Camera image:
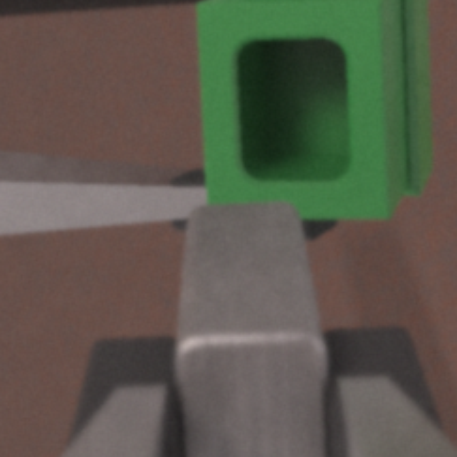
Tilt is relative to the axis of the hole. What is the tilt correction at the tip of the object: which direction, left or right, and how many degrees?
Right, 13°

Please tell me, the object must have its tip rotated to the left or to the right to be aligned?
To the right.

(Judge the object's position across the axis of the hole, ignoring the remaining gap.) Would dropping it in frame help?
No

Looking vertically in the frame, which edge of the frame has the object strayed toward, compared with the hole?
The bottom edge
